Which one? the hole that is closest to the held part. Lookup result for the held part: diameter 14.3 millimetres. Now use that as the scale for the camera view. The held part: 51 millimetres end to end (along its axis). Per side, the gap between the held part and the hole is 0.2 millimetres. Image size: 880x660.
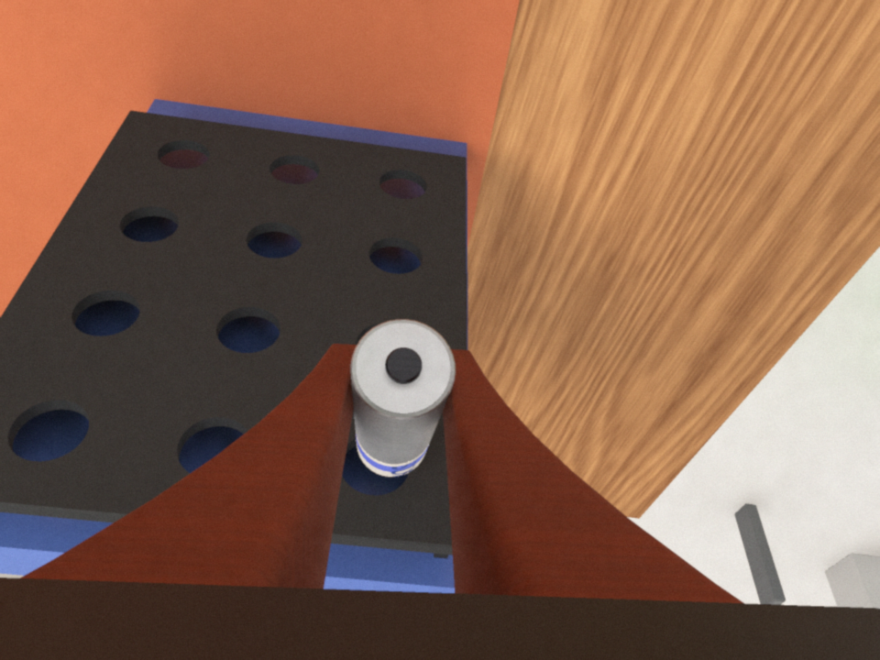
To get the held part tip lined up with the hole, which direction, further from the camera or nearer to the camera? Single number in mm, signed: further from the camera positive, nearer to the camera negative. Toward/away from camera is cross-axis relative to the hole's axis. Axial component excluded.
-1.2
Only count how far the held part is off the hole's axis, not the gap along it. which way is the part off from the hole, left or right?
right
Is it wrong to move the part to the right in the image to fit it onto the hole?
Yes
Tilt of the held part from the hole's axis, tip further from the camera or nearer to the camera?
Further
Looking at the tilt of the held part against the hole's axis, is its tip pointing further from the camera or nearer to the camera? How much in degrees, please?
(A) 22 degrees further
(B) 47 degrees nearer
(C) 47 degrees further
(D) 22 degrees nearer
A
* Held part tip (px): (392, 441)
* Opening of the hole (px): (374, 463)
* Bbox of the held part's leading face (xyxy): [356, 407, 427, 476]
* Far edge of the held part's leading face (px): (397, 407)
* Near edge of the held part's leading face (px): (386, 476)
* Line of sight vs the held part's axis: 12 degrees
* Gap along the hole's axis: 7.3 mm
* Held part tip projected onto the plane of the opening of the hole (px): (388, 460)
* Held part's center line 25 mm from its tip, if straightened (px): (406, 362)
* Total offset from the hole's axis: 3.0 mm
